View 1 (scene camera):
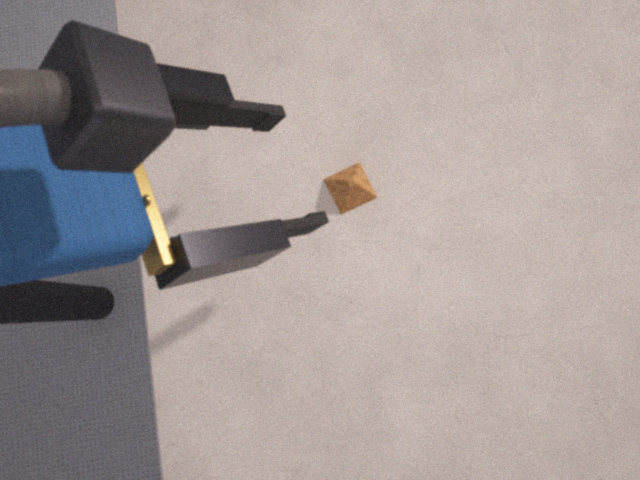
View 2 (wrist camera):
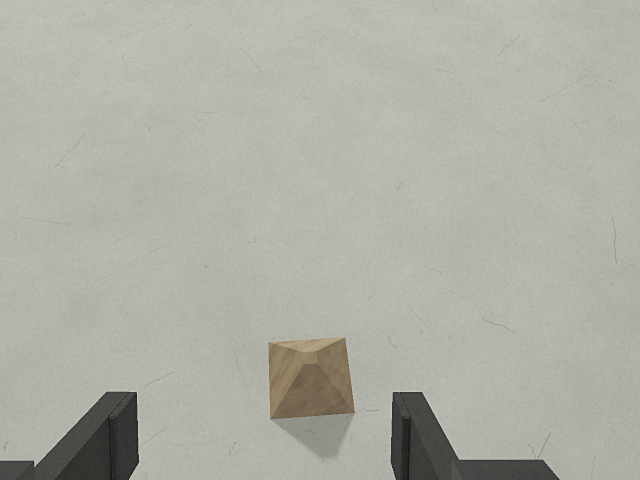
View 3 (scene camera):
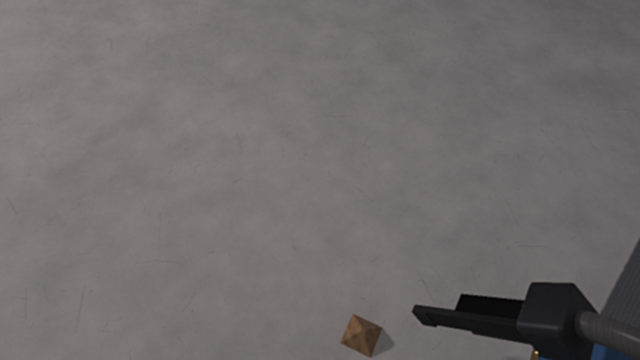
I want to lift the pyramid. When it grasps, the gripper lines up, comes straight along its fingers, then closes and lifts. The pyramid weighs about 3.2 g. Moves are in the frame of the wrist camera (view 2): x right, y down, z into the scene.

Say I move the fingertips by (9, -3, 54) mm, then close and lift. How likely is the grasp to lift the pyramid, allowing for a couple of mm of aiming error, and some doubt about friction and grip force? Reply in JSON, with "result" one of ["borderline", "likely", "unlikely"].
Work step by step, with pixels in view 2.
Open fingertips: (218, 365) and (396, 365)
Their height above the table: 8 mm
Way in: clear.
The fingers overlap it by 7 mm from their tips.
They meet a corner or a slope.
That's too steep for friction to hold.
Answer: {"result": "unlikely"}

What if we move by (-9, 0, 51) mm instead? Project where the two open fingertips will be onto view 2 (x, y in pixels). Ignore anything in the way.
(162, 374) and (345, 375)

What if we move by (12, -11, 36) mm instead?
(213, 353) and (412, 353)
